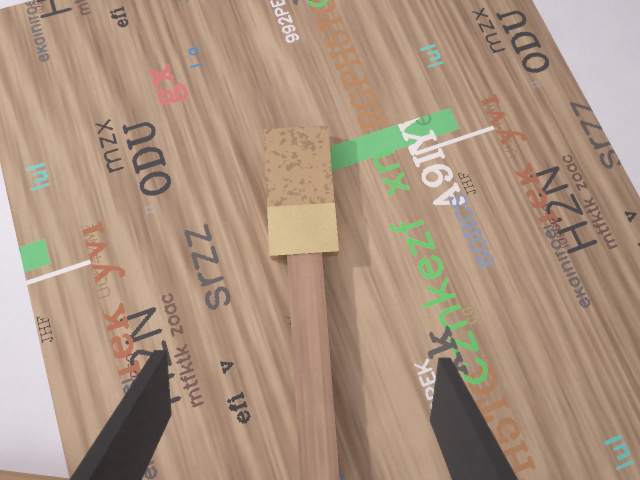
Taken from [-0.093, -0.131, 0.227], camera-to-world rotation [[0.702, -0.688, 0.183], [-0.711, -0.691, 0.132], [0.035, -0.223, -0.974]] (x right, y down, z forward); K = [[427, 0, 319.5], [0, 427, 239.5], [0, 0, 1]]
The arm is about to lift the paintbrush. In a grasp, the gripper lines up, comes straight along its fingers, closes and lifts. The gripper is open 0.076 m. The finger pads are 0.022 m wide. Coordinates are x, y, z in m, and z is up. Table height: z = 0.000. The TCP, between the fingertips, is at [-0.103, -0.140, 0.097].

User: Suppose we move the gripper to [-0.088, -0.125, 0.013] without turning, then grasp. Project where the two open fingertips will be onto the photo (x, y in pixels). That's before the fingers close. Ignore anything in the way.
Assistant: [225, 320] and [379, 325]

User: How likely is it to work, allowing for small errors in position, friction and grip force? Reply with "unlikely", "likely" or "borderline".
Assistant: likely

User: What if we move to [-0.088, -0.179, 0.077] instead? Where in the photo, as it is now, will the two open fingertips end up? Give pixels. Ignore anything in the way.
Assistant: [302, 430] and [531, 435]
